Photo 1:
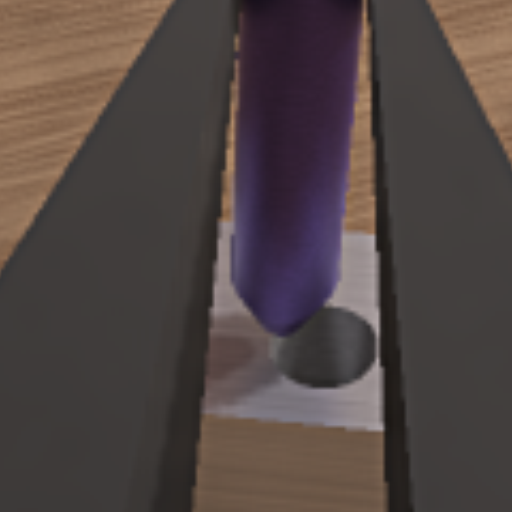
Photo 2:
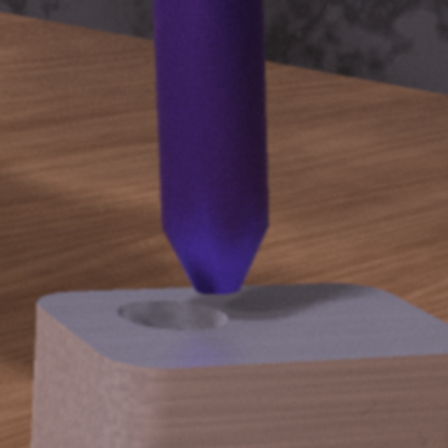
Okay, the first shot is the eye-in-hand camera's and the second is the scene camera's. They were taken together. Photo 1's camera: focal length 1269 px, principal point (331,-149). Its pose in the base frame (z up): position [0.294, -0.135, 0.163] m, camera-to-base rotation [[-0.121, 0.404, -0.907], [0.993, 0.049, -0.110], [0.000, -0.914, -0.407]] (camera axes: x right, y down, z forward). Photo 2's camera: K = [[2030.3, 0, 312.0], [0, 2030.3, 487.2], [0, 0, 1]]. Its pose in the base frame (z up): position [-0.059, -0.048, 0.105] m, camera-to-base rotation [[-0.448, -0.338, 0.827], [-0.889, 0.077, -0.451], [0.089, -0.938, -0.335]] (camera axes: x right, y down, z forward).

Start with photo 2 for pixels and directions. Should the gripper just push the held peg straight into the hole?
No. Swing the held peg's upper end 6 degrees right and 3 degrees towards the camera, pivoting on its tip. Move the held peg 5.5 mm left and 1.7 mm towards the camera. Then slide it straight in.
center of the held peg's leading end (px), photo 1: (281,317)
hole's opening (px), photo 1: (324,345)
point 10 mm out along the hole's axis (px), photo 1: (324,285)
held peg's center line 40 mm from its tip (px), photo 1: (297,78)
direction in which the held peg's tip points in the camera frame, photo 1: [-0.06, 0.87, 0.49]
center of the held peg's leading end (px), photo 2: (217,290)
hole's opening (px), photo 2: (172,315)
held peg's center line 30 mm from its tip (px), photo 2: (209,51)
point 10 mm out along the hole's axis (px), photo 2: (178,238)
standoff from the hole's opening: 3.3 mm
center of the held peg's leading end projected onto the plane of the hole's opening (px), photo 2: (215,314)
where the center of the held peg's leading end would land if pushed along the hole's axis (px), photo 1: (281,337)
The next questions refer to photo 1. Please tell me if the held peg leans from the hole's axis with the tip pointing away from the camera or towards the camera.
away
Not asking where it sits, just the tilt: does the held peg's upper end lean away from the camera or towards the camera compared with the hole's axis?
towards
